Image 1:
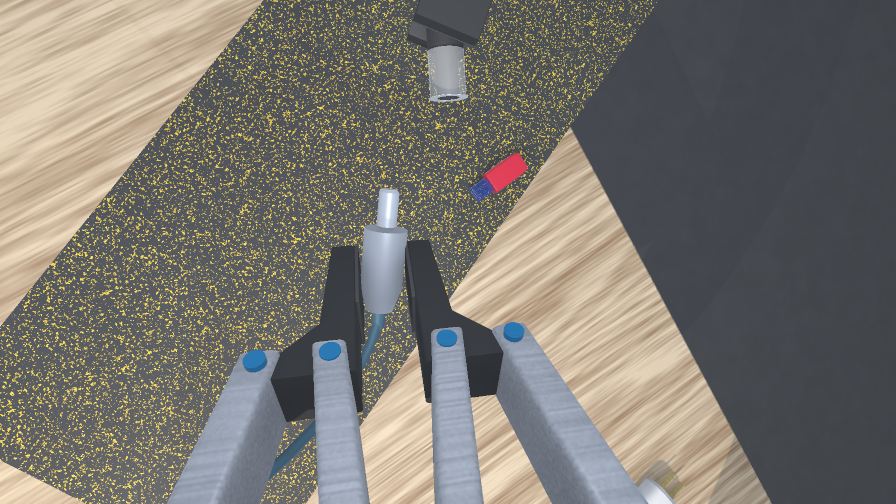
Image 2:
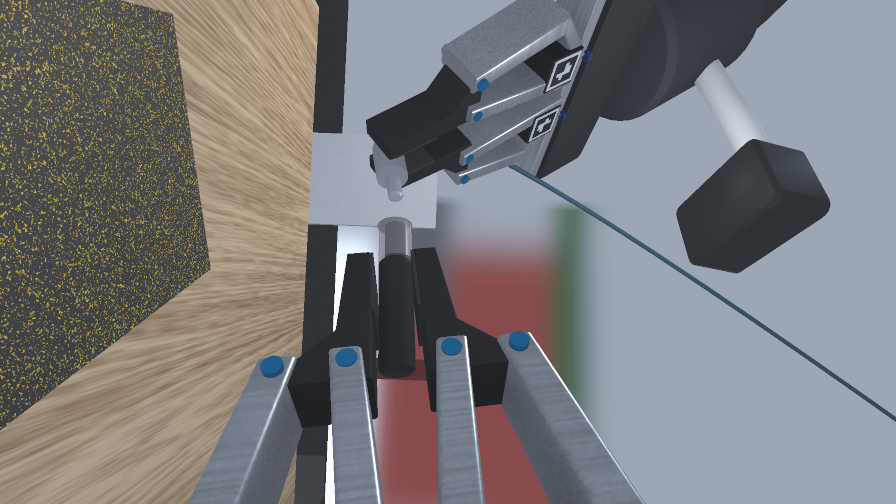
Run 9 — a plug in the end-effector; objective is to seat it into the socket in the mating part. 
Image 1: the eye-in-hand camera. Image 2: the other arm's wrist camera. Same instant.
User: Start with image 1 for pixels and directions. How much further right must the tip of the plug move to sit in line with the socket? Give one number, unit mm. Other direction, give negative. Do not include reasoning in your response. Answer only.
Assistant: 17.5

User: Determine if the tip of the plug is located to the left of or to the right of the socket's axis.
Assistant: left

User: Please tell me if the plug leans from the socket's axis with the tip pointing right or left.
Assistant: right

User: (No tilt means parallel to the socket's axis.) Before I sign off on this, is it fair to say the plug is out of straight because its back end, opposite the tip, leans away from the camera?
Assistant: Yes

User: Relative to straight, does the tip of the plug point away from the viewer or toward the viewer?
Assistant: toward

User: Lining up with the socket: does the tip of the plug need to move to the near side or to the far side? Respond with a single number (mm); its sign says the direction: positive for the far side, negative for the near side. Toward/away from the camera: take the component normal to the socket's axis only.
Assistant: 2.2

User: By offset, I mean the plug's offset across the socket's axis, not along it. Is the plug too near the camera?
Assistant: Yes

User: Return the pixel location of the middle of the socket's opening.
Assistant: (448, 97)

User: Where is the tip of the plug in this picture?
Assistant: (389, 189)

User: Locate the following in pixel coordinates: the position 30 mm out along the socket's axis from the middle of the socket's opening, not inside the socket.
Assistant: (454, 209)

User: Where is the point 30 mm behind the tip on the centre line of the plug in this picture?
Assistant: (380, 293)

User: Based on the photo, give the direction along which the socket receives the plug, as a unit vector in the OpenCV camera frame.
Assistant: [-0.06, -0.99, -0.15]

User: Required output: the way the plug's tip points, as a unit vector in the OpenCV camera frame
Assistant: [0.12, -0.97, -0.23]

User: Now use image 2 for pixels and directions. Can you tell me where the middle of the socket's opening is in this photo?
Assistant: (394, 226)

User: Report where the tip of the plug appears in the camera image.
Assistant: (396, 198)

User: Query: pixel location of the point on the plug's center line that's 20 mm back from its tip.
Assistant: (389, 162)

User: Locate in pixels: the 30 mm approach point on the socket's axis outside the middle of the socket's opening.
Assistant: (393, 151)

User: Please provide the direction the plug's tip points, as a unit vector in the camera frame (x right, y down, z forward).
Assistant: [0.20, 0.77, -0.60]

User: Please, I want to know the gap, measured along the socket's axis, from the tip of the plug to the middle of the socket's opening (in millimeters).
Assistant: 23.4 mm

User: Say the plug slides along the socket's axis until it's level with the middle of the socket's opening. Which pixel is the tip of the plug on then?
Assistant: (397, 254)

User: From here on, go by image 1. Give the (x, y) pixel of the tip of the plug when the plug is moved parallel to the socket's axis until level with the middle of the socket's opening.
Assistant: (382, 99)

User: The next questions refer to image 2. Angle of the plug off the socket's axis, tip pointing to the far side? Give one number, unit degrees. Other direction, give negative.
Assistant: -9

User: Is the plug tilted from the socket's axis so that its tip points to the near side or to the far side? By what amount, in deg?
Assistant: near side, 9 deg
